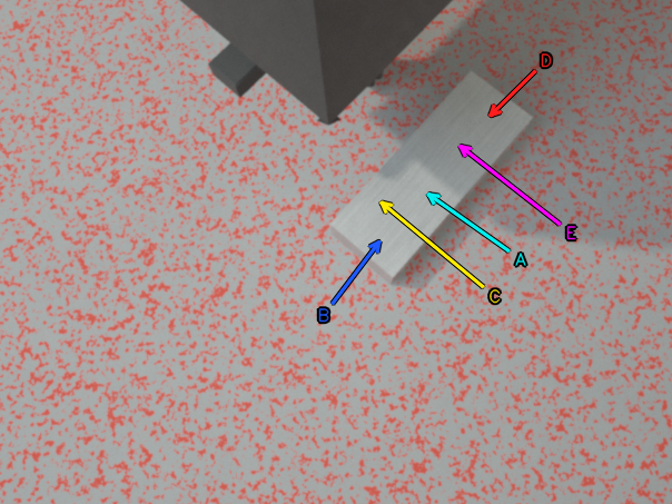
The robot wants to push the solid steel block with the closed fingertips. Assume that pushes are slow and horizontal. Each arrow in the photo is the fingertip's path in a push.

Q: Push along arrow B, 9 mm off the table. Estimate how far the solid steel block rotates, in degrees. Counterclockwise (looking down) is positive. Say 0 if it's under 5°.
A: 0
